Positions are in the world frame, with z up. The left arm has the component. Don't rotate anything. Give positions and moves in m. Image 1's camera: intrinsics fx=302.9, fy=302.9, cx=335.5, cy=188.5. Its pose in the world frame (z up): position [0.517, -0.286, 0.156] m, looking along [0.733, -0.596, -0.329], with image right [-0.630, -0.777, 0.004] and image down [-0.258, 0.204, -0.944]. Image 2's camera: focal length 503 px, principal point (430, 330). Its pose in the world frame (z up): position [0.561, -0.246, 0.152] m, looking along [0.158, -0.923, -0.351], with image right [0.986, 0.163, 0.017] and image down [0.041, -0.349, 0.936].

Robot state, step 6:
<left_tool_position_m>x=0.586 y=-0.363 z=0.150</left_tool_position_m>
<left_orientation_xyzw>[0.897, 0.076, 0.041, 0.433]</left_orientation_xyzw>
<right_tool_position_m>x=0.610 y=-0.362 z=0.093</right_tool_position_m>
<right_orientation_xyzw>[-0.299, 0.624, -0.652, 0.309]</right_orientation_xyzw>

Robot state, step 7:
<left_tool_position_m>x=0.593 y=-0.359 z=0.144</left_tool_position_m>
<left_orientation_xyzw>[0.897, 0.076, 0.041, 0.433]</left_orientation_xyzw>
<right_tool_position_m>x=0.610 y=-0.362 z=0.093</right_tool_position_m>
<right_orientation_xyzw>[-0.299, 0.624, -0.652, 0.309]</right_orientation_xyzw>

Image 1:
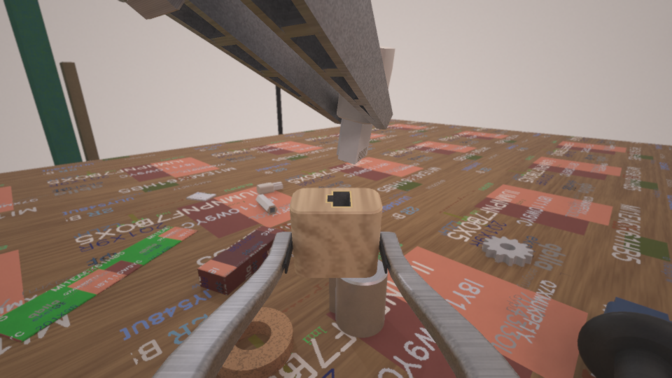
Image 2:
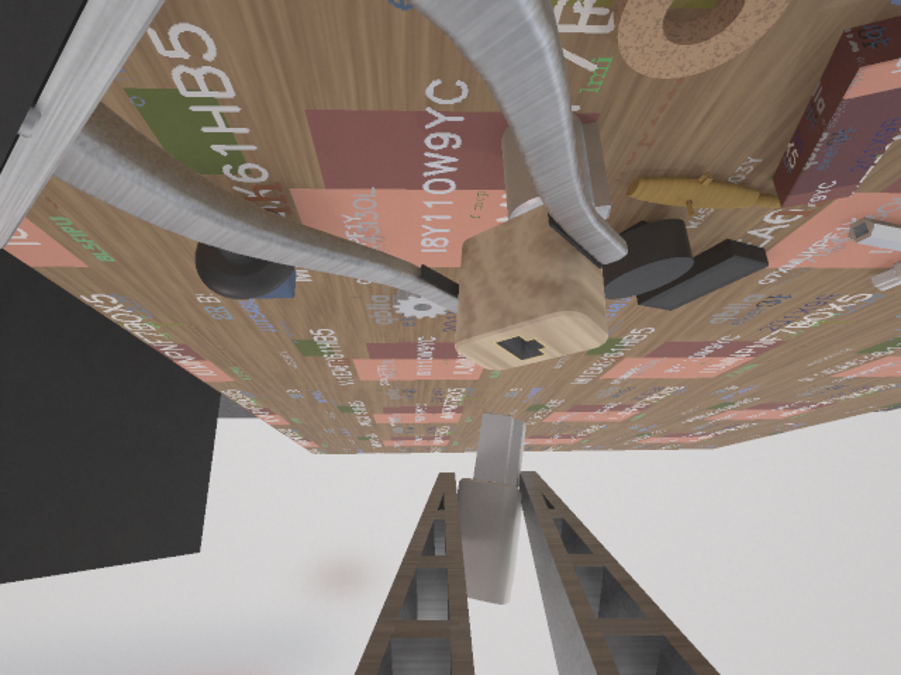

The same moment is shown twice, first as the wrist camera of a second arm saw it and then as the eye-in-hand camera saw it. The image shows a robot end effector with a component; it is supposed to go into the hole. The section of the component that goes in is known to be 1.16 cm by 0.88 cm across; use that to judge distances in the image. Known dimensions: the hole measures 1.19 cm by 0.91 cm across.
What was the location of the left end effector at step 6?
x=0.586 y=-0.363 z=0.150
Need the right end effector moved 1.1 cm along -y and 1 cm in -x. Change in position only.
x=-0.010 y=-0.011 z=0.000
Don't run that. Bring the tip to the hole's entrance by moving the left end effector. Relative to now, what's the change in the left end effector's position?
x=0.006 y=0.000 z=-0.018
